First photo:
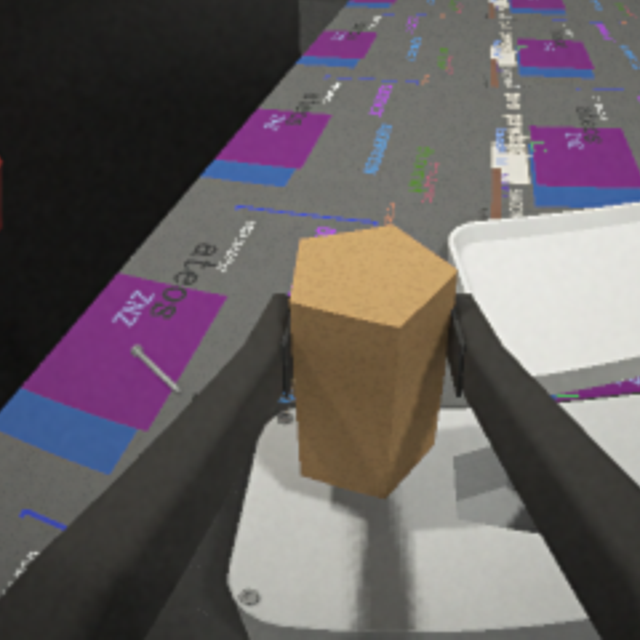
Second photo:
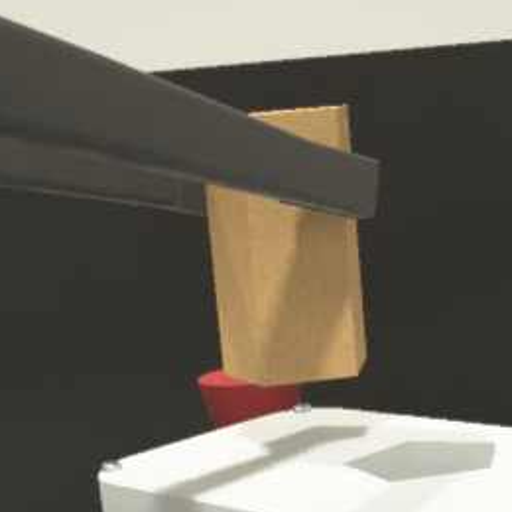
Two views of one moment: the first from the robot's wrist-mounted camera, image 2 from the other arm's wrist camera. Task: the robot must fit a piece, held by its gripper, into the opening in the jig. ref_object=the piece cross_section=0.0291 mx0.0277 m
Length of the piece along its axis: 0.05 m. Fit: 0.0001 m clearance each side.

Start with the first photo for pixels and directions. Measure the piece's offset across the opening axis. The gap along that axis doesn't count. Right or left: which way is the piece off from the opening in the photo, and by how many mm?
Left, 33.4 mm

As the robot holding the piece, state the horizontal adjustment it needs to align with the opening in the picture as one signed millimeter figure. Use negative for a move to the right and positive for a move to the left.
-33.4 mm

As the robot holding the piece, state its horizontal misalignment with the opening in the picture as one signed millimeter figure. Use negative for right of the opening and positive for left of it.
+33.4 mm

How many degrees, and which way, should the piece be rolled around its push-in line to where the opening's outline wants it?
2.2° clockwise.

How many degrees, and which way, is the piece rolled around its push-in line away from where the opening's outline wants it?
2.2° counterclockwise.

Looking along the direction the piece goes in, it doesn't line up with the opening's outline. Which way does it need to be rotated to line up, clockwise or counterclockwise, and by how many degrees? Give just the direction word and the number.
clockwise 2.2
